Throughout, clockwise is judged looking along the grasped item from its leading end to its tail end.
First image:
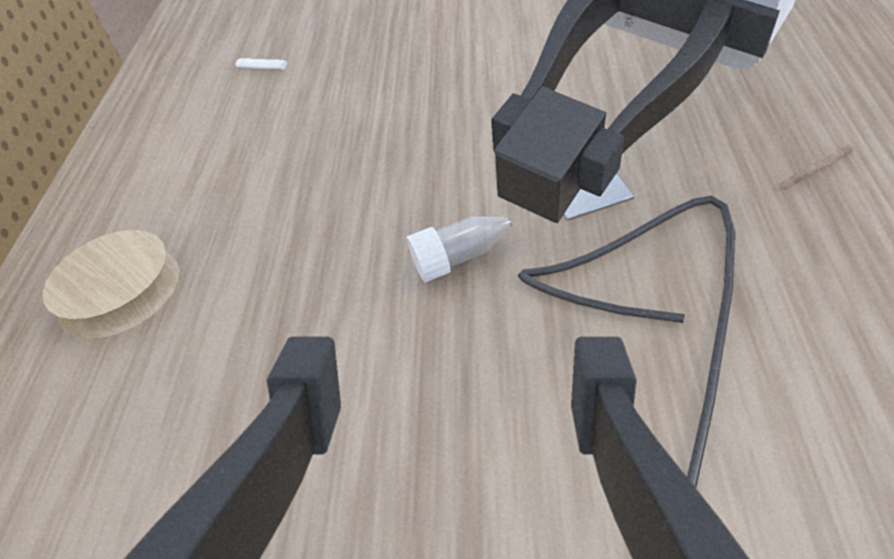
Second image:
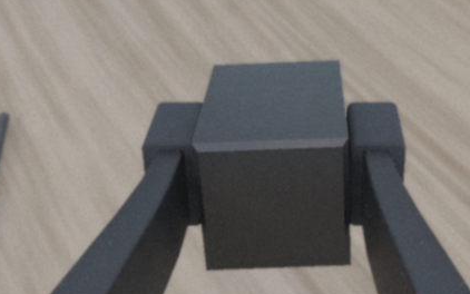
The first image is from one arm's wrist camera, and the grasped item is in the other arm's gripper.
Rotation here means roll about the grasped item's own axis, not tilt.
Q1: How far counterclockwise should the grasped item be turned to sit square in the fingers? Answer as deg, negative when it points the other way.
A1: 2.3
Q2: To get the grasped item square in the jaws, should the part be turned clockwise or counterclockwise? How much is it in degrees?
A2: counterclockwise, 2.3 degrees
